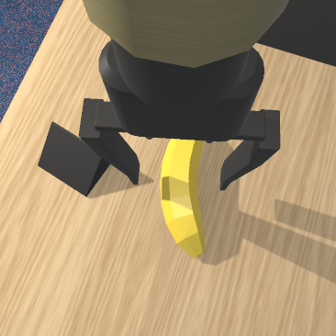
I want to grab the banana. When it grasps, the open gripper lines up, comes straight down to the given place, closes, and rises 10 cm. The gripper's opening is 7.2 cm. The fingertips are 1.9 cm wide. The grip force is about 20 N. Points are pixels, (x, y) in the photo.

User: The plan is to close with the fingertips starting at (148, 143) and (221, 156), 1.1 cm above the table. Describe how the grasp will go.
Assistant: It's held firmly, and lifts cleanly.
